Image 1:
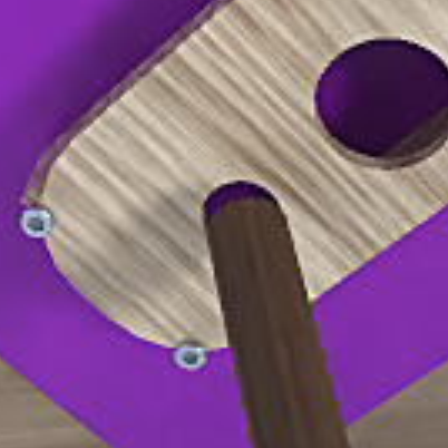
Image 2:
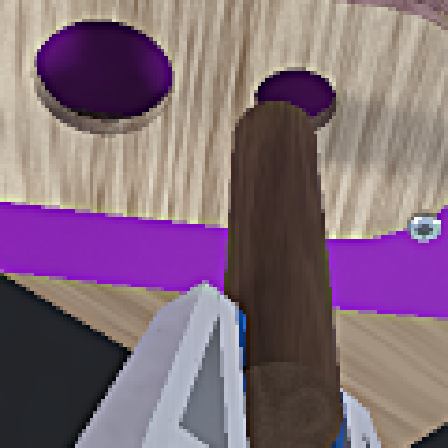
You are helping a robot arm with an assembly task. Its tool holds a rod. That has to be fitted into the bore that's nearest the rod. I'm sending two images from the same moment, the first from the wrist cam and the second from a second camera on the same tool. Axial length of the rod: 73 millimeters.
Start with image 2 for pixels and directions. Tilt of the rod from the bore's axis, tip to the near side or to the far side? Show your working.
Tip at [275, 139]
50 mm back along its center line: [277, 302]
If it were straight, that would be at [273, 407]
The difference has a component of 89.4 px to the near side
At about 5.83 px/mm, that's 89.4 / 5.83 = 15.3 mm
Its rear end leans asin(15.3 / 50) = 18° that way, so its tip points to the far side
So: Far side
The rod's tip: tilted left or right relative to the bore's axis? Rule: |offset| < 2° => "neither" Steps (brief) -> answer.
Tip at [275, 139]
50 mm back along its center line: [277, 302]
If it were straight, that would be at [273, 407]
The difference has a component of 5.3 px right
At about 8.79 px/mm, that's 5.3 / 8.79 = 0.6 mm
Its rear end leans asin(0.6 / 50) = 1° that way, so its tip points left
So: neither
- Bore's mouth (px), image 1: [241, 216]
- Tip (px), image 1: [246, 229]
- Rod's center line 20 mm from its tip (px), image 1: [270, 328]
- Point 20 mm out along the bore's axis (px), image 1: [230, 289]
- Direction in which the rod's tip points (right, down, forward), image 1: [-0.24, -0.76, 0.60]
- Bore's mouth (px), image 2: [295, 102]
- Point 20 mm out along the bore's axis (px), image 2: [296, 190]
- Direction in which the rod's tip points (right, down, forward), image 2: [-0.04, -0.36, 0.93]
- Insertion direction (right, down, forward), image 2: [-0.02, -0.63, 0.78]
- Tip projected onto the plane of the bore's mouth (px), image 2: [275, 105]
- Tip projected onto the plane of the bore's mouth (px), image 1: [251, 202]
